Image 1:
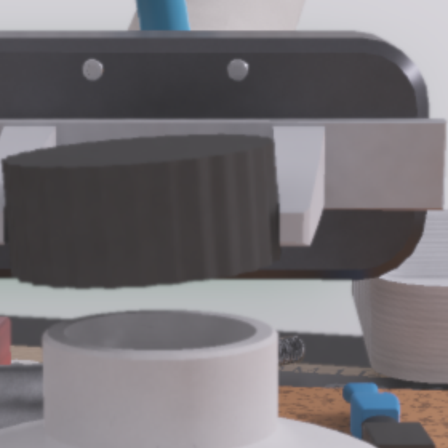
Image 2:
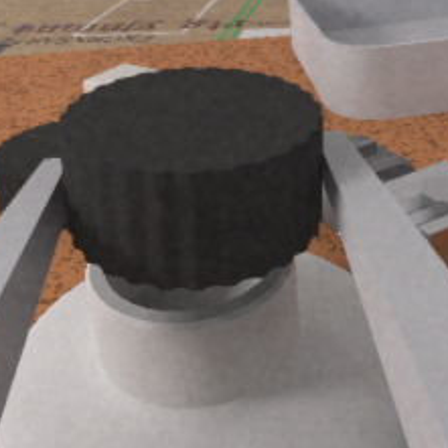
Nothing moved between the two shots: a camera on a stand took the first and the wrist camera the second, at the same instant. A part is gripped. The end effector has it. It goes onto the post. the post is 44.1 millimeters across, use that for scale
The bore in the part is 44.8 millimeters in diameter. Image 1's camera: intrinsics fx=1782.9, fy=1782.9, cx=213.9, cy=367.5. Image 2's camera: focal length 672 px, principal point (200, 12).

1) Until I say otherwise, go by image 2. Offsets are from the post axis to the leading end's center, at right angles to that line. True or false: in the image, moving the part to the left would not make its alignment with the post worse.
True
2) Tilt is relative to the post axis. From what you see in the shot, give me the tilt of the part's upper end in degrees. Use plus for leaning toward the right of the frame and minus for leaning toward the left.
3.9°
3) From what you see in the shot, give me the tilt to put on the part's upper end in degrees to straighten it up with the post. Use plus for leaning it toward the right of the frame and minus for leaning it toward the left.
-3.9°
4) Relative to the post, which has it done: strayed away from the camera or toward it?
toward
